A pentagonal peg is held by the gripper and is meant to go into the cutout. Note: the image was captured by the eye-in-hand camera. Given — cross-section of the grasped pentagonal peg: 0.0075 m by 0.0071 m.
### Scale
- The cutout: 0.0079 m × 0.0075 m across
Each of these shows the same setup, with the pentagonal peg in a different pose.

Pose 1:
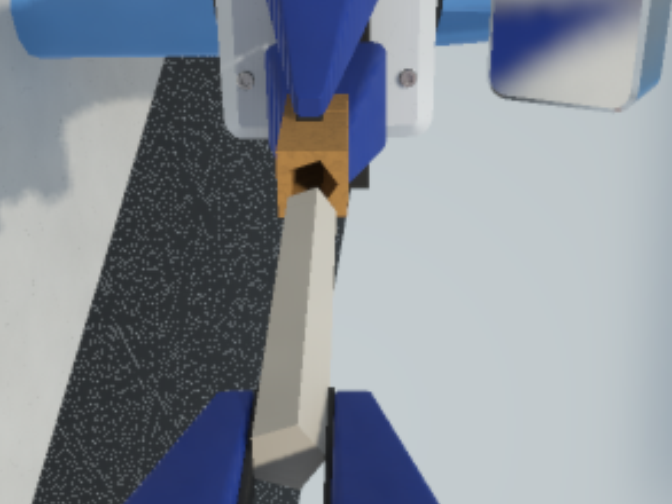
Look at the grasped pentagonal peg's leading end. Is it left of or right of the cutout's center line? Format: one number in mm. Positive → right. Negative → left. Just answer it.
0.0
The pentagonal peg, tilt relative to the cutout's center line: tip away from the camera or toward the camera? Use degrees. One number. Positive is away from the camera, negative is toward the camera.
0
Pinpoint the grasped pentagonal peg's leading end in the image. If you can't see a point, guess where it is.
(309, 211)
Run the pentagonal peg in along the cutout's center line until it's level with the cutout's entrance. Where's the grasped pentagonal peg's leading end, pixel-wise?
(312, 184)
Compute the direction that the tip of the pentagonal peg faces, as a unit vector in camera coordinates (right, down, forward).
[0.03, -0.52, 0.85]

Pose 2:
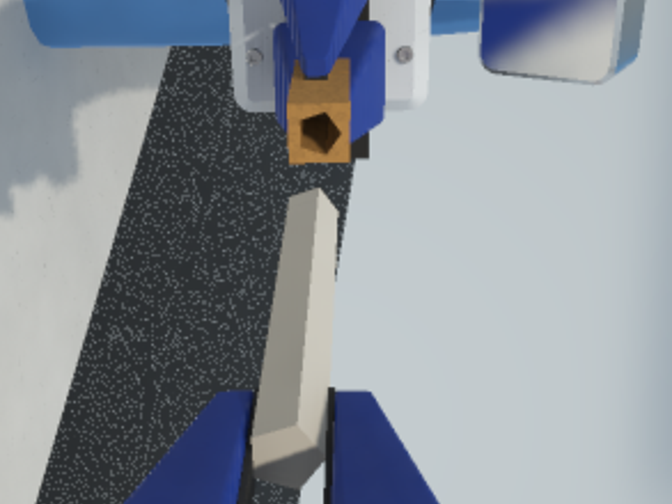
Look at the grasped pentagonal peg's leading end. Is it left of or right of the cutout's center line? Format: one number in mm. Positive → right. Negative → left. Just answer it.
0.0
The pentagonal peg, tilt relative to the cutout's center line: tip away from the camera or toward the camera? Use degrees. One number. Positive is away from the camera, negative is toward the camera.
0
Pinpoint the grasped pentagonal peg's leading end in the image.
(311, 211)
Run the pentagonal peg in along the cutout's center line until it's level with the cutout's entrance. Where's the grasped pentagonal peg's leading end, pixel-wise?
(318, 134)
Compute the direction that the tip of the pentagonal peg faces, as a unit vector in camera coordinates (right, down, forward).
[0.03, -0.52, 0.85]
